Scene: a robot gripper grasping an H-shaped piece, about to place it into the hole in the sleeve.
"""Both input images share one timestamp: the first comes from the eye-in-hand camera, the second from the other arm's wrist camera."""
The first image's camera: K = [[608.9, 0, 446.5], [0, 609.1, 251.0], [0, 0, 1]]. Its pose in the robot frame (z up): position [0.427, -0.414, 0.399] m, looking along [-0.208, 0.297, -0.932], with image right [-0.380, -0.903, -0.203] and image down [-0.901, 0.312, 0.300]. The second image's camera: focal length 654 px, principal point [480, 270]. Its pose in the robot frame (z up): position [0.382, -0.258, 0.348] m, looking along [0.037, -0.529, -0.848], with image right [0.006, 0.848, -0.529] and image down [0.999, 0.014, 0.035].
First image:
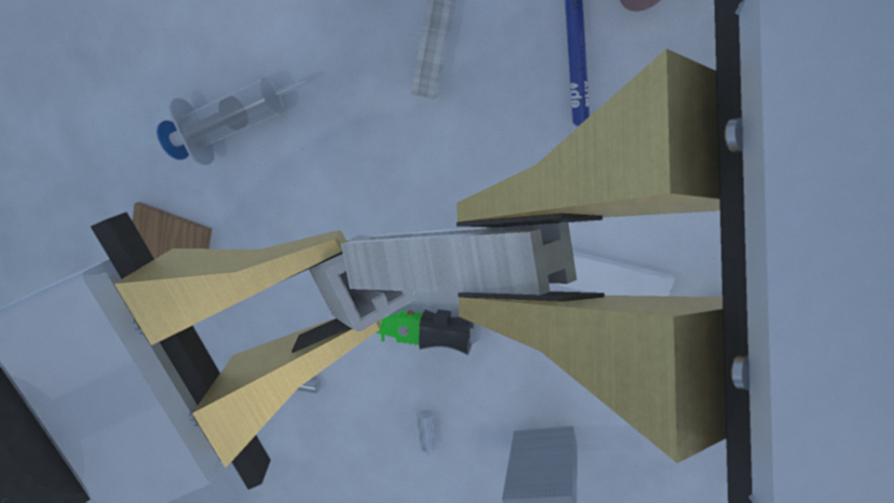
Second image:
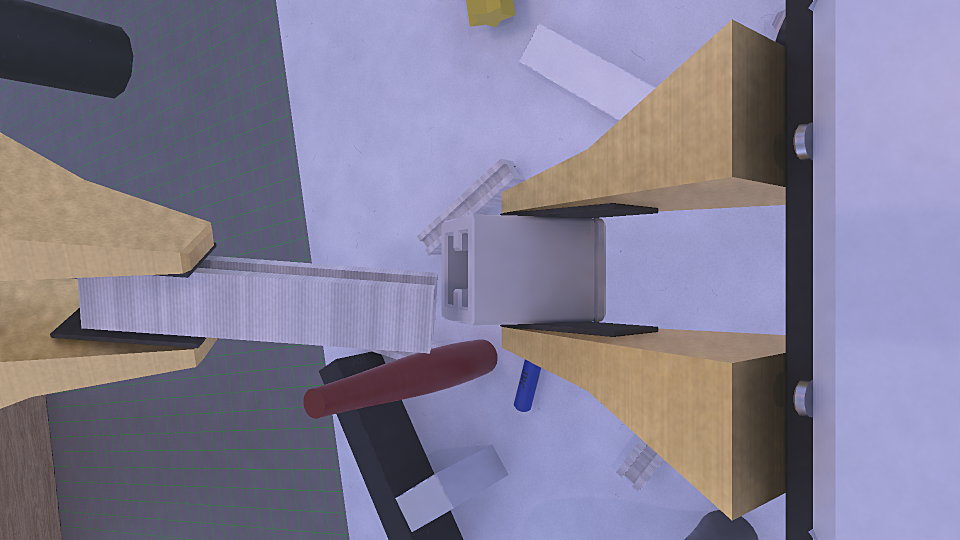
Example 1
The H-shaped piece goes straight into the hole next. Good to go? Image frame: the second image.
Not yet. Tilt the H-shaped piece's tail end 5° toward the bottom of the picture and 18° toward the viewer, pivoting on its leading end. Twist it 15° anticlockwise, as seen from its tail end. Move the H-shaped piece 9 mm toward the top of the picture. Then guide it straight in.
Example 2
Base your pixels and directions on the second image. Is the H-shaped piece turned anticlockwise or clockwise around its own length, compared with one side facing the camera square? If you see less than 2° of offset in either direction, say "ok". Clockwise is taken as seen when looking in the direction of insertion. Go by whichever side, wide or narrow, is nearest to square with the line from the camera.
clockwise
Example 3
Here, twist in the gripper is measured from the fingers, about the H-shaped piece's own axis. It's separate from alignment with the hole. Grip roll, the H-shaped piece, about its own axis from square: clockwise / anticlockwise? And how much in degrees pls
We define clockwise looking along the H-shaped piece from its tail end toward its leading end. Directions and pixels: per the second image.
12° anticlockwise
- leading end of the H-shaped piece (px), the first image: [364, 261]
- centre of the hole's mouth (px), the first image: [372, 284]
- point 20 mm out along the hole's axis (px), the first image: [394, 292]
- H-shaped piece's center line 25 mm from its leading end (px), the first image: [419, 259]
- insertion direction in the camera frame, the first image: [-0.41, -0.06, 0.91]
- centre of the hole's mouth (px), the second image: [455, 270]
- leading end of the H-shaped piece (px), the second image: [434, 311]
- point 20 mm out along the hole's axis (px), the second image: [359, 270]
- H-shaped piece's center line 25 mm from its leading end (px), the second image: [313, 302]
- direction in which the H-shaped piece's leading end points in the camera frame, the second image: [1.00, 0.07, 0.02]
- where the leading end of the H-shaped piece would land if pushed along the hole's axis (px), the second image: [455, 311]
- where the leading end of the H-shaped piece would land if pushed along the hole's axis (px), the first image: [359, 260]
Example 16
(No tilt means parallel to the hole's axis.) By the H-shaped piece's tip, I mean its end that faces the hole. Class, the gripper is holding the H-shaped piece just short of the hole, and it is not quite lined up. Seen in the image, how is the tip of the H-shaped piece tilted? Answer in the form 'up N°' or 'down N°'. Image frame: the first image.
down 10°
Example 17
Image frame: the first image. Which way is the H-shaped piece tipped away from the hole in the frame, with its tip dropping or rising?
dropping
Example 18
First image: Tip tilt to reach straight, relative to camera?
16° away from the camera.
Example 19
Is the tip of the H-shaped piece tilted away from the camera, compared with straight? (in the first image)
No
